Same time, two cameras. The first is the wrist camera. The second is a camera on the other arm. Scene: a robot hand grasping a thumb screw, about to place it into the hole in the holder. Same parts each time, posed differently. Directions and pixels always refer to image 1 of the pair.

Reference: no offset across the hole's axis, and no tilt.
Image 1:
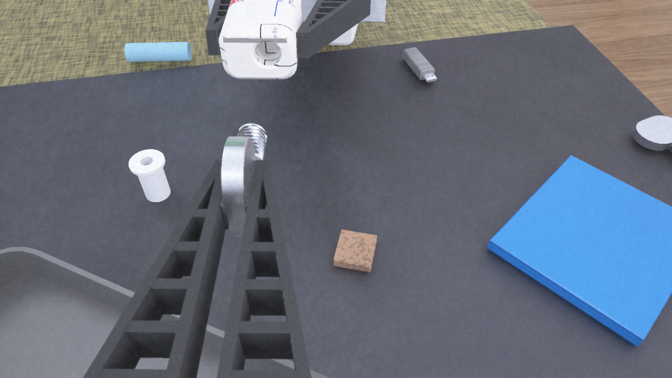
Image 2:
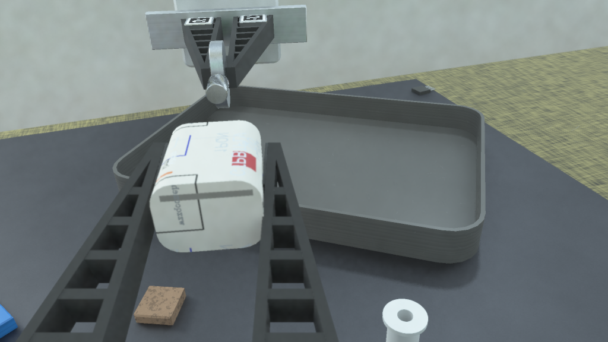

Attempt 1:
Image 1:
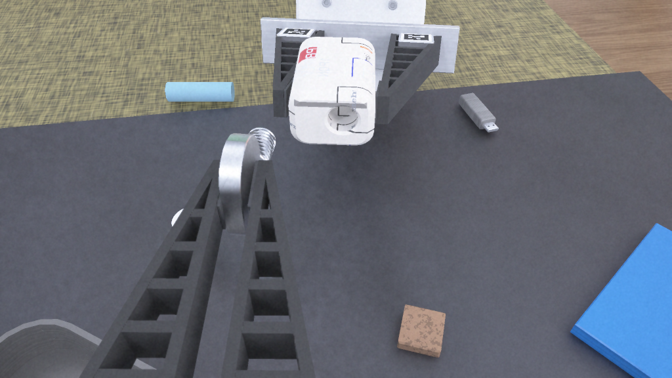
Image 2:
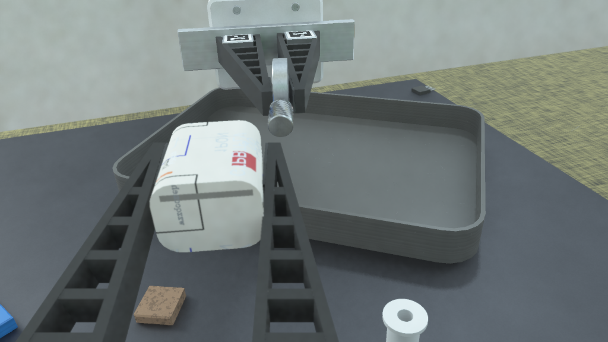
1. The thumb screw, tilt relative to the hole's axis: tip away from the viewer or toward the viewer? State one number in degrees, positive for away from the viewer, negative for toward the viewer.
3
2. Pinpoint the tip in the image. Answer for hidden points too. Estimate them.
(262, 138)
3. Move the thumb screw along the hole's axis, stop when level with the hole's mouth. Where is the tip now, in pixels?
(267, 117)

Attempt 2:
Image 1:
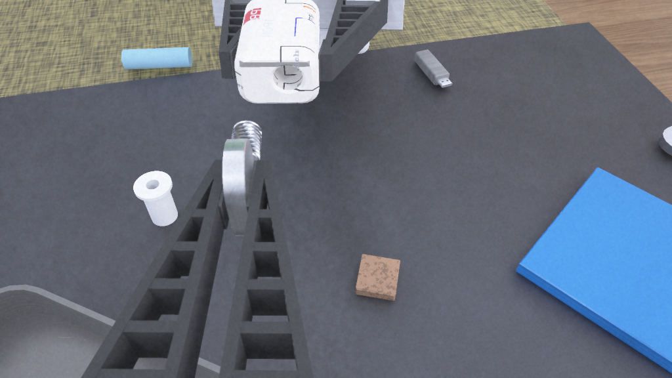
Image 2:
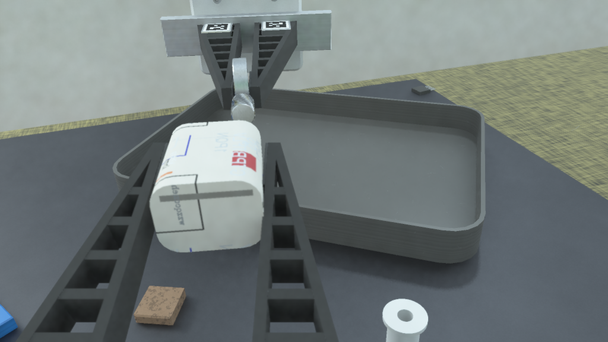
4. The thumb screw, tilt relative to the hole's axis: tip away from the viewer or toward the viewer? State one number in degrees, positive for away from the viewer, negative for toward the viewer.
-2
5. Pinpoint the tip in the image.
(247, 130)
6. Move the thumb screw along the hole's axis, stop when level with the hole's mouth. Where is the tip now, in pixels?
(254, 81)

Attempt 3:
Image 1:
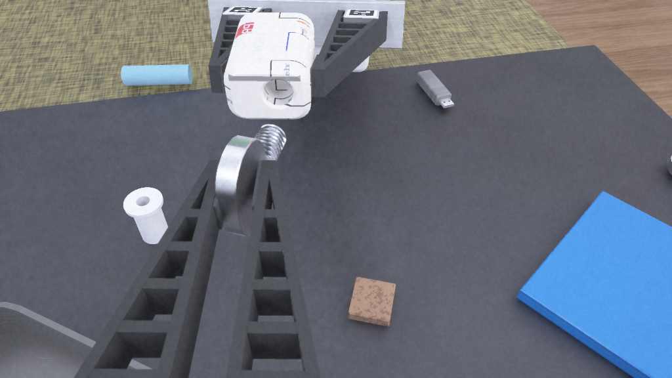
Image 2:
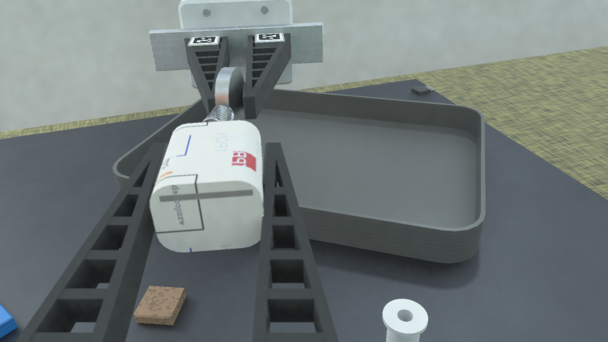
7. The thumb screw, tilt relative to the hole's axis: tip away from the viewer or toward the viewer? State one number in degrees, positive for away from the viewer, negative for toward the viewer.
-4
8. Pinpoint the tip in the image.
(273, 134)
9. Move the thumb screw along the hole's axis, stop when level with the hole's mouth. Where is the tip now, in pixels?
(278, 100)

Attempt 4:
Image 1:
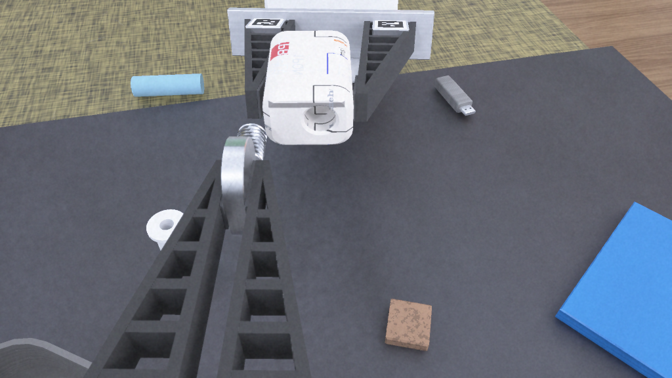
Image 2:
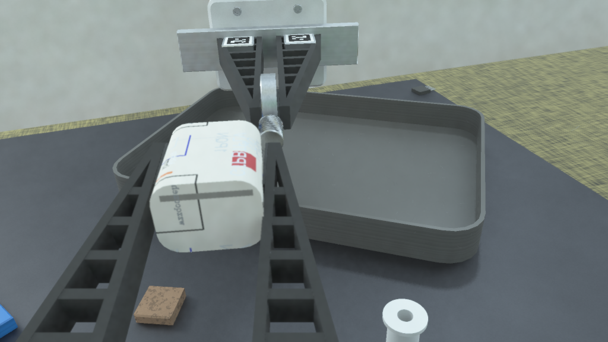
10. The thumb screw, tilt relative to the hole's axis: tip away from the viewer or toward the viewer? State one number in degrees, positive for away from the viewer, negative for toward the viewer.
0
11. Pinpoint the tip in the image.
(252, 133)
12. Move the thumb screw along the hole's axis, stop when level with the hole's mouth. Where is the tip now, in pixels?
(253, 125)
